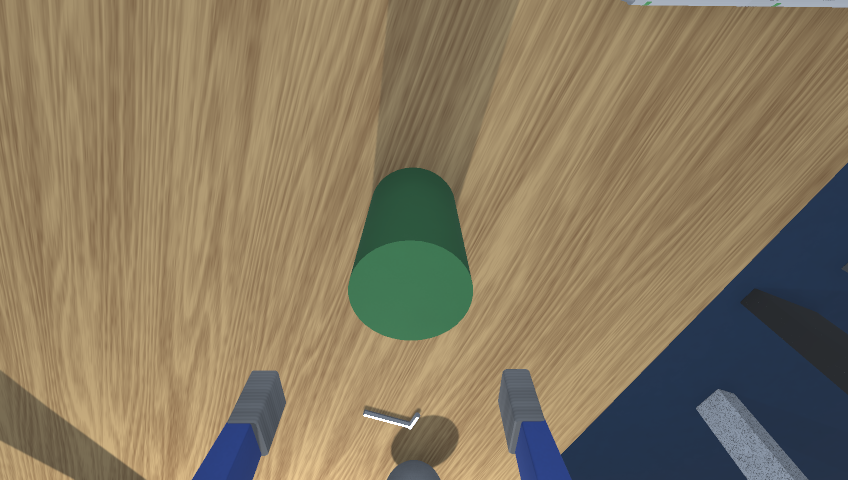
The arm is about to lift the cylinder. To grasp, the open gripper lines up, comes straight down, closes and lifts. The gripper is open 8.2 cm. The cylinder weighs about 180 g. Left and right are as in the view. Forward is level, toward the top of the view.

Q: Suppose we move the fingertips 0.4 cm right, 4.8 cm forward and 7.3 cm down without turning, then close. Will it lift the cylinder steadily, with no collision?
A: No.

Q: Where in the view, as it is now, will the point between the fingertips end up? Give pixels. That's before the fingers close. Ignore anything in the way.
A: (405, 193)

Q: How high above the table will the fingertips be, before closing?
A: 4.6 cm

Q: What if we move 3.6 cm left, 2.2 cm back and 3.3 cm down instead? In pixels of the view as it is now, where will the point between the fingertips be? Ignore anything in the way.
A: (324, 360)

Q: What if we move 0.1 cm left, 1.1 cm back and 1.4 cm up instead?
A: (387, 439)
